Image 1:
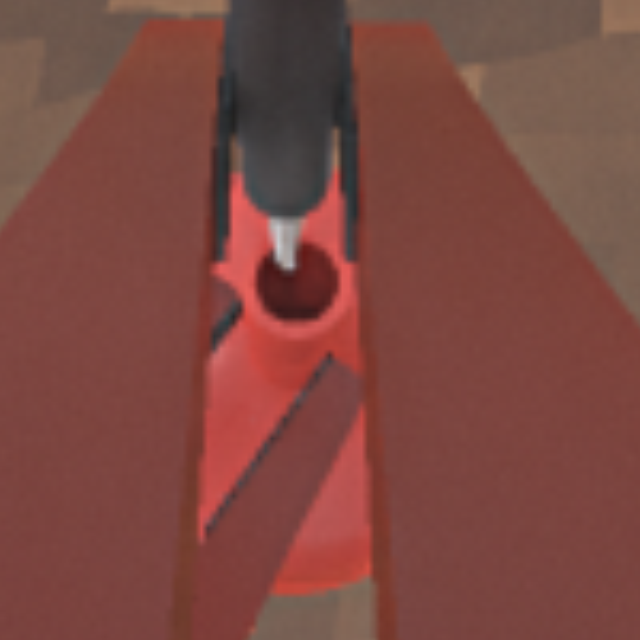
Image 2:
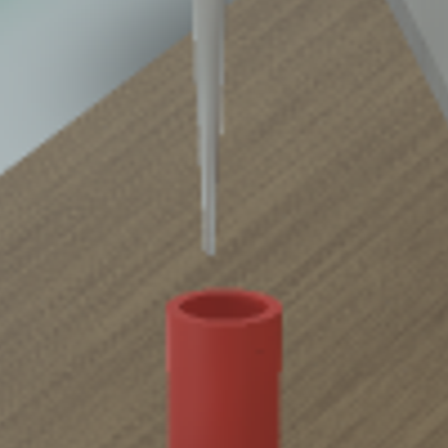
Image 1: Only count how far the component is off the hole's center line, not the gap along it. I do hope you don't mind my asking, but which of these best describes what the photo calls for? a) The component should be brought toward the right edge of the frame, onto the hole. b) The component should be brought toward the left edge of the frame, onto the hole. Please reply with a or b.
a
